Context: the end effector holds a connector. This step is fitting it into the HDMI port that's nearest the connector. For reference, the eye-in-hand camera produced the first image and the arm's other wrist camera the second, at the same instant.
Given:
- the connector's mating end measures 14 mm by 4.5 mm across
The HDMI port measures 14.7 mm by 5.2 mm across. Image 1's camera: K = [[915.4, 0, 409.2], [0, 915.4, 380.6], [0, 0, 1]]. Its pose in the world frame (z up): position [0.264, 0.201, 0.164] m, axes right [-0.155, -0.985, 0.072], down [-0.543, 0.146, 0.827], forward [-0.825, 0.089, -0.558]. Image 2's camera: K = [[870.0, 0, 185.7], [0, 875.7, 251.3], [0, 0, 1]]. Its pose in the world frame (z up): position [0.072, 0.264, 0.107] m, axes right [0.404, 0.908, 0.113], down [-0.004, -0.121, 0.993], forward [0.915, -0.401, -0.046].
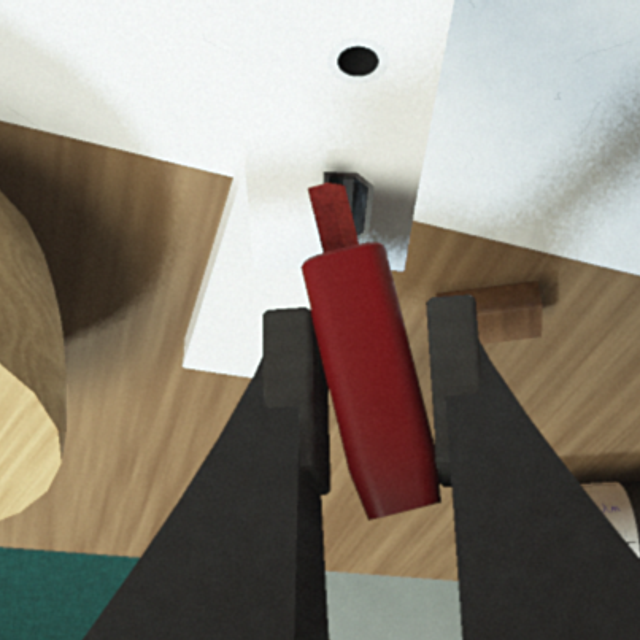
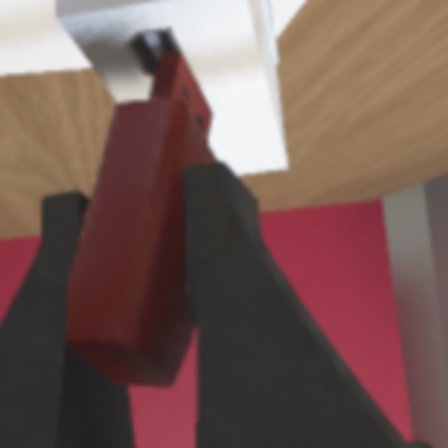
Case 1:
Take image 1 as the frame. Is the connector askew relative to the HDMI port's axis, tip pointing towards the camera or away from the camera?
towards
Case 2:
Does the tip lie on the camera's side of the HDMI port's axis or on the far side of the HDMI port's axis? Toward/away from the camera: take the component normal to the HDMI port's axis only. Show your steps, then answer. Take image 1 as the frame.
Image 1: tip at (330, 201), HDMI port at (346, 210)
Image 2: tip at (184, 83), HDMI port at (158, 56)
Let g be the gap along the axis, d the offset away from image 1's camera, and s the offset to the right in image 1
s ≈ -2.1 mm
In image 1 it looks -1.2 mm out along the axis: 0.81 g + 0.59 d + 0.01 s = -1.2
In image 2 it looks 3.9 mm out along the axis: 0.91 g - 0.39 d + 0.09 s = 3.9
Solving: g = 2.3 mm, d = -5.1 mm
=> camera's side
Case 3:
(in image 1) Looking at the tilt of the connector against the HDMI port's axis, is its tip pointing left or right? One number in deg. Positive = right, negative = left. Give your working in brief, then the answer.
Tip at (330, 201)
30 mm back along its center line: (385, 427)
If it were straight, that would be at (335, 416)
The difference has a component of 50.7 px right
At about 8.4 px/mm, that's 50.7 / 8.4 = 6.0 mm
Its back end leans asin(6.0 / 30) = 12° that way, so its tip points left
=> -12
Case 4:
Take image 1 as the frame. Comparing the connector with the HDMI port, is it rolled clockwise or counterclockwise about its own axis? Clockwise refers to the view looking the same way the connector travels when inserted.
counterclockwise
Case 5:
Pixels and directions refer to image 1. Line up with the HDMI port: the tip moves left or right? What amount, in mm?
right, 2.1 mm
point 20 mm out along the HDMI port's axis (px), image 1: (351, 341)
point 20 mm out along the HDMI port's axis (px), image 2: (170, 202)
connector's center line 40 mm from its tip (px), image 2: (123, 360)
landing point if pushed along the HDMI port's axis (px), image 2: (182, 67)
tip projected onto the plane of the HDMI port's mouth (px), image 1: (330, 187)
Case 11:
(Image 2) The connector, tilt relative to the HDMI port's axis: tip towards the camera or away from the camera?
away
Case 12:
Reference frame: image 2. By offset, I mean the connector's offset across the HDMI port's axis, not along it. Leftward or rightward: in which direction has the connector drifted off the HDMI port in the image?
Rightward
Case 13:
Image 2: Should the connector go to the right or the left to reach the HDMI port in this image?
The left
